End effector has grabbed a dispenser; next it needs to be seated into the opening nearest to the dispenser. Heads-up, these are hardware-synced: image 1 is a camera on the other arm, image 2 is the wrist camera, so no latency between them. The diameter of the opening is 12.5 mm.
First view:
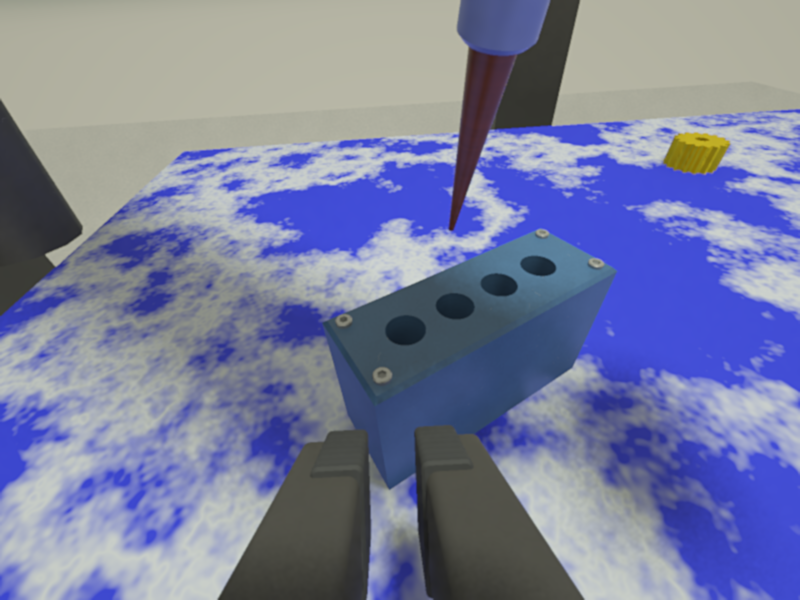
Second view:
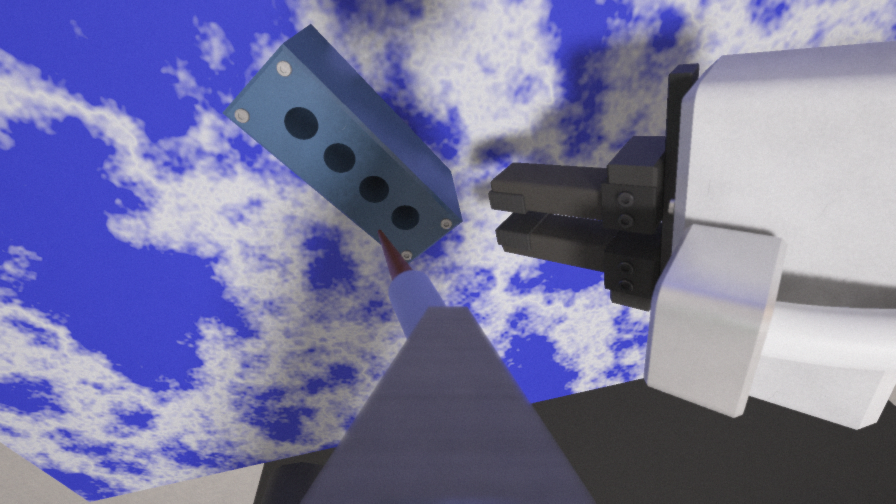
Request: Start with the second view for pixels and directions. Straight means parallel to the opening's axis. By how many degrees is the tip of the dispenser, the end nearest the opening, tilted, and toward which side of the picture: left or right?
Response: 12.8° to the left
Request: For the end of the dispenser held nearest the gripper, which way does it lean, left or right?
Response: right
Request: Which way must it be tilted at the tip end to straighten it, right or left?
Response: right
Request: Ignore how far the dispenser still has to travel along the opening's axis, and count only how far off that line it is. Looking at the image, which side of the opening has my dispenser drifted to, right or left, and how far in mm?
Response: Right, 3.7 mm
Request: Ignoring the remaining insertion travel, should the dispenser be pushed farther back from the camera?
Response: No.
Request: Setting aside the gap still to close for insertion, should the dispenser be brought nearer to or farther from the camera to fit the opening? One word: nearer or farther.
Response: nearer
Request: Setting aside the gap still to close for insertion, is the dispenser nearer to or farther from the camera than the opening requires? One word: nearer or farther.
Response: farther
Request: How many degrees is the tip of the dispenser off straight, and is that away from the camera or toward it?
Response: 9.9°, away from the camera
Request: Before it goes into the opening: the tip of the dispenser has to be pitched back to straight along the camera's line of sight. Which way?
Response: Toward the lens
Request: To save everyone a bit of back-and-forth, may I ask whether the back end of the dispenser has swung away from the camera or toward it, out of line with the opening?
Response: Toward
